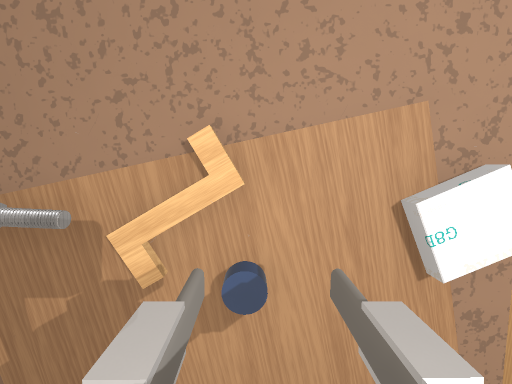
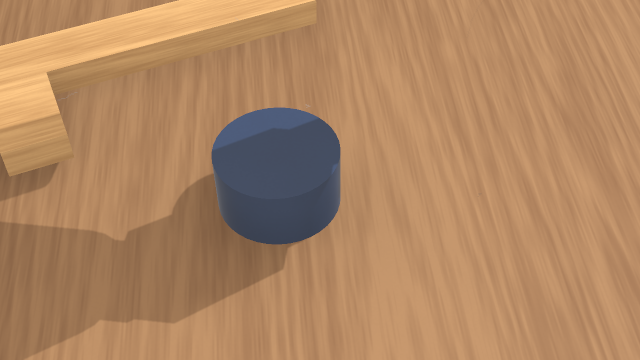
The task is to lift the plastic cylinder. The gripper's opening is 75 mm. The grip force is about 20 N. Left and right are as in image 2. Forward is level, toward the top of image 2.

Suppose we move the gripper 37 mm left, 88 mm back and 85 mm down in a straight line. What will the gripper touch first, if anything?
The table
